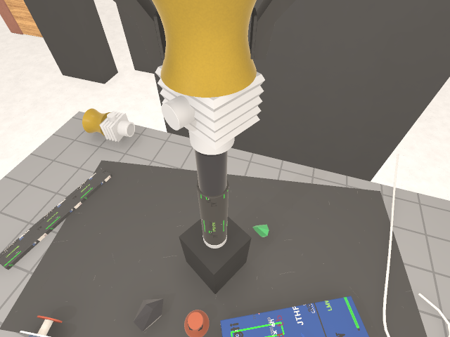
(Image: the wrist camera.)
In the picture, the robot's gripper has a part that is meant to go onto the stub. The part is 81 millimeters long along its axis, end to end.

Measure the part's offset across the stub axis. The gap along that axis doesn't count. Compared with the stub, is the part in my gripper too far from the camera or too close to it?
It's too close to the camera.
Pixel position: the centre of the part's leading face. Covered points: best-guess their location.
[212, 139]
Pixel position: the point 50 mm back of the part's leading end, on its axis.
[208, 59]
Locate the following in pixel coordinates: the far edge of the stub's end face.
[210, 132]
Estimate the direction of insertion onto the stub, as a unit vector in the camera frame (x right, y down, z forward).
[-0.01, 0.64, 0.77]
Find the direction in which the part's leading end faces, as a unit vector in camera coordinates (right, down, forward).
[0.00, 0.65, 0.76]
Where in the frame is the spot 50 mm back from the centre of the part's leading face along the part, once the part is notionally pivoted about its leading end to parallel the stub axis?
[209, 60]
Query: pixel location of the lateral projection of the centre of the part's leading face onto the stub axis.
[210, 137]
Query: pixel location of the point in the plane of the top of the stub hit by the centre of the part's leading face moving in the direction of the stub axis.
[212, 146]
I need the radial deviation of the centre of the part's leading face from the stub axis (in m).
0.0022 m
